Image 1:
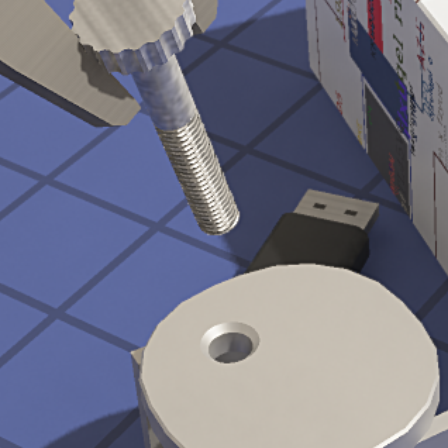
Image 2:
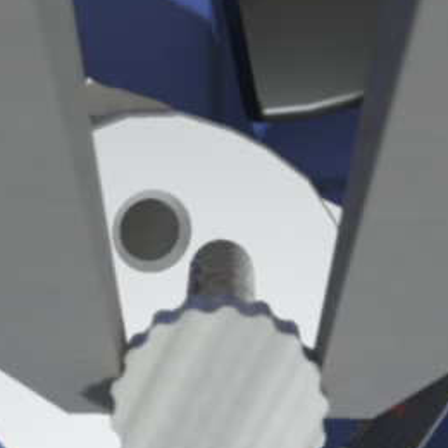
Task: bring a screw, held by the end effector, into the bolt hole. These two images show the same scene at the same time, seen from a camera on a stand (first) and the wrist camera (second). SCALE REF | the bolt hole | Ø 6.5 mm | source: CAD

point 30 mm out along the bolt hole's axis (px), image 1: [211, 178]
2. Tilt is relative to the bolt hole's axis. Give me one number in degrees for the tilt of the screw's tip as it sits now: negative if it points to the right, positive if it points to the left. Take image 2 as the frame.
-17°
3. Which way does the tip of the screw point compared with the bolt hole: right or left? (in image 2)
Right
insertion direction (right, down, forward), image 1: [0.01, 0.84, 0.55]
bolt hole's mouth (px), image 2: [152, 231]
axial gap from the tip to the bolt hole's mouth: 22.5 mm
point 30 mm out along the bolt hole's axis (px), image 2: [239, 289]
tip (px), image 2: [221, 270]
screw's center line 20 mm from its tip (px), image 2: [220, 325]
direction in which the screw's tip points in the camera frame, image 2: [0.03, -0.41, 0.91]
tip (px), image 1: [218, 218]
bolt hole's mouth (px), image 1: [229, 342]
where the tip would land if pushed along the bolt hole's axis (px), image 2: [158, 230]
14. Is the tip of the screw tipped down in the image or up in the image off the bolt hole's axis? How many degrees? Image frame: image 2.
1° up
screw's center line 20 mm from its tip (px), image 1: [180, 129]
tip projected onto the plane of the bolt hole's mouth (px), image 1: [231, 339]
